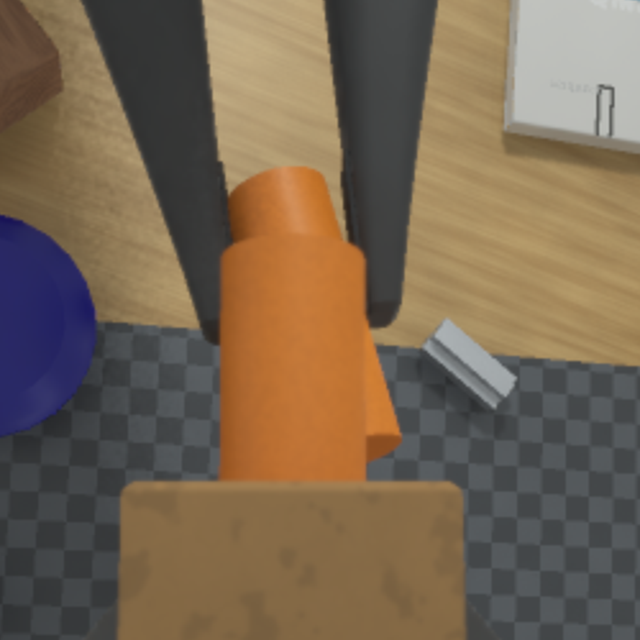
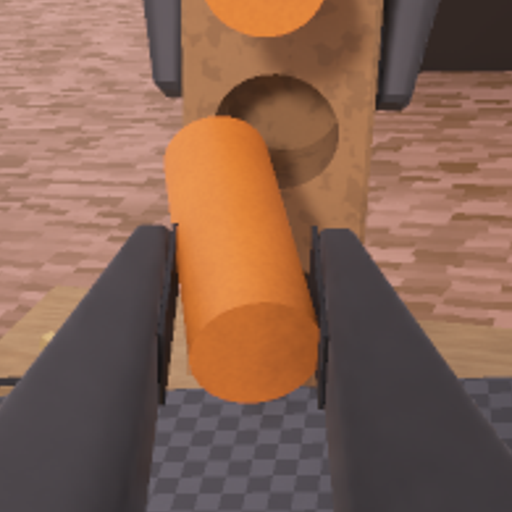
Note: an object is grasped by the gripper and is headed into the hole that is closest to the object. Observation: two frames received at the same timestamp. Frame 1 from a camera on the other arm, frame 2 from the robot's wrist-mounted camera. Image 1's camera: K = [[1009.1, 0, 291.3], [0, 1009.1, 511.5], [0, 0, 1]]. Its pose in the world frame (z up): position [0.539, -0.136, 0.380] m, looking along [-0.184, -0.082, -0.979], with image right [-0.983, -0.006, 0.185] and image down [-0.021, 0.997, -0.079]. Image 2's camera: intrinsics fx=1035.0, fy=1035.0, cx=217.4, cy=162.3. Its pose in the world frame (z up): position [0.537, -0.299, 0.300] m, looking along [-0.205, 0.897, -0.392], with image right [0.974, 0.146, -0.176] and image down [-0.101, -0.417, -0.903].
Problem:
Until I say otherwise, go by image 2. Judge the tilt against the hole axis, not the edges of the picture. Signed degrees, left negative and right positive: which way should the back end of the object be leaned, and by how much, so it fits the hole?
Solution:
-16°

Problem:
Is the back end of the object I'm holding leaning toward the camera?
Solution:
No.

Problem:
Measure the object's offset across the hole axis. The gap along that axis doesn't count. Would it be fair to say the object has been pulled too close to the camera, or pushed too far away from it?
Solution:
pushed

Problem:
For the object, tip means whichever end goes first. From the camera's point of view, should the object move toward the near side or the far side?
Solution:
Toward the near side.

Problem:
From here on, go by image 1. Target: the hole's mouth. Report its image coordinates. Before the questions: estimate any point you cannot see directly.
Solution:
x=292, y=533

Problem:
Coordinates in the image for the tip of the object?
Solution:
x=348, y=454

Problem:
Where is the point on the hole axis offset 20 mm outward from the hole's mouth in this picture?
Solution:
x=292, y=397

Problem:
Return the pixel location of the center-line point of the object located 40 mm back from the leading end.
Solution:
x=279, y=212

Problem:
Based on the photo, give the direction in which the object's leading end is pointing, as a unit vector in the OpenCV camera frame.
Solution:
[0.25, 0.94, -0.21]

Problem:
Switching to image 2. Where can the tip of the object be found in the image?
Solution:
x=216, y=161

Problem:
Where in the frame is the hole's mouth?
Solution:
x=275, y=132

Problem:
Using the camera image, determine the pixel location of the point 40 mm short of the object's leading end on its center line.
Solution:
x=253, y=339

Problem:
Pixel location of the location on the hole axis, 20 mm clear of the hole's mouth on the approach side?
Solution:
x=263, y=190

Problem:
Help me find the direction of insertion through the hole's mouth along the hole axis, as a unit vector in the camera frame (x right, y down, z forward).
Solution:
[0.14, -0.45, 0.88]

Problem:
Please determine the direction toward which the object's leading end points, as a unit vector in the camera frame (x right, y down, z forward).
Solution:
[-0.11, -0.54, 0.83]

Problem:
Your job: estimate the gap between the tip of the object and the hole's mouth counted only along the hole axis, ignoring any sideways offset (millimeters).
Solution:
11.5 mm

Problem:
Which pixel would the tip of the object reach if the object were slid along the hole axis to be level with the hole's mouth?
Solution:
x=226, y=130

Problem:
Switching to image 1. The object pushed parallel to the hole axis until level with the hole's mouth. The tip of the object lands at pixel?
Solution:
x=348, y=533
